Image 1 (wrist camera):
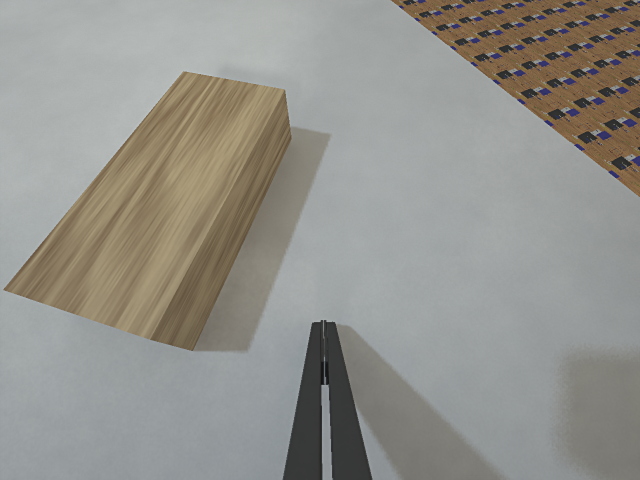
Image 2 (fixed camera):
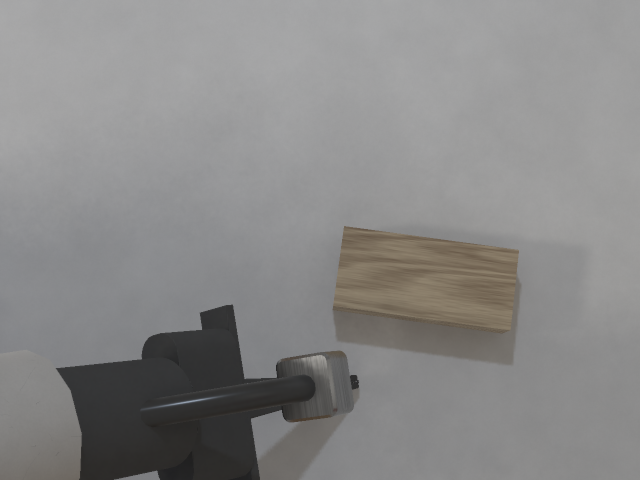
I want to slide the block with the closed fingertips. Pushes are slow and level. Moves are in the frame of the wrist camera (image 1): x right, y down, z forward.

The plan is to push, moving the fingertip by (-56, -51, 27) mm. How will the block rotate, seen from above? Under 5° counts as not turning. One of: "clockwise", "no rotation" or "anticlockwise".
no rotation

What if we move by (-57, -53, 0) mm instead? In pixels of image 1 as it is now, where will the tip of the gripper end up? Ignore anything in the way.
(166, 185)

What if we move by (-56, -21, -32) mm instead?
(104, 288)
